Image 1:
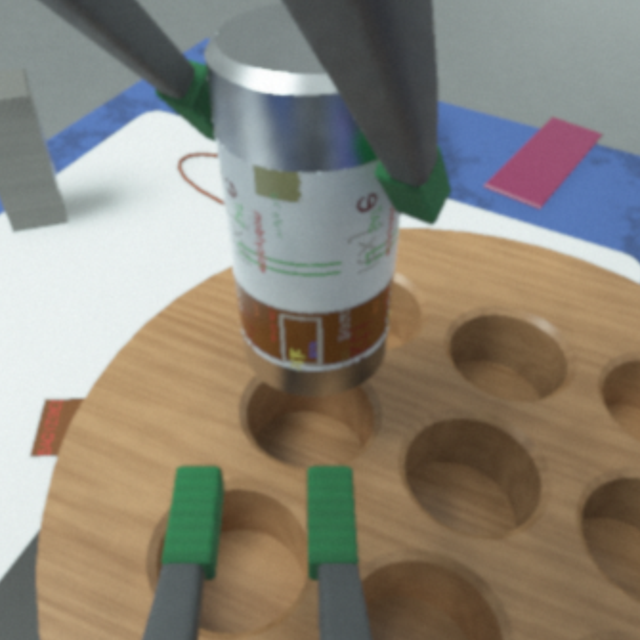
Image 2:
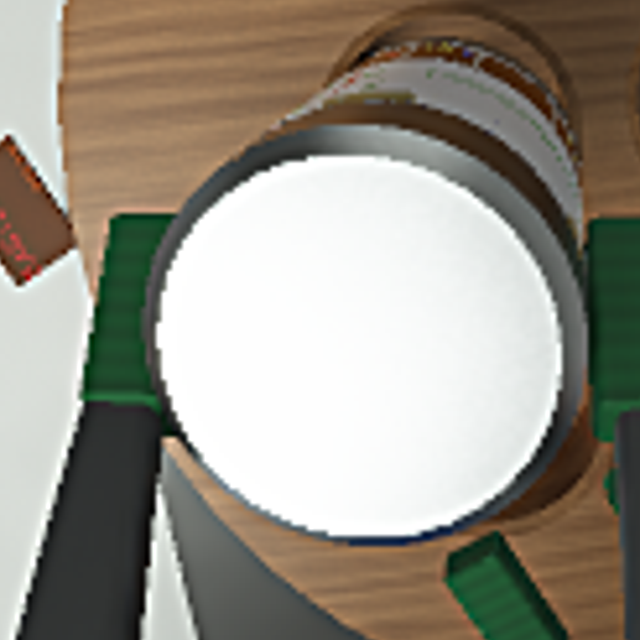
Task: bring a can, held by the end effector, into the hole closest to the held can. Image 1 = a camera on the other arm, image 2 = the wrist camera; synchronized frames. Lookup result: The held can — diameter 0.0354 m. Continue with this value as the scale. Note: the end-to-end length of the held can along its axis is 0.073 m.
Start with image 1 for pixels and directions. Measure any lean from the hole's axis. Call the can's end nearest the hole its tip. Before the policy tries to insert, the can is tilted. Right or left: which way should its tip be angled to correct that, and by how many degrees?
Left, 4 degrees
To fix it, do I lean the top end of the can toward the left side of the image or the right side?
Right side
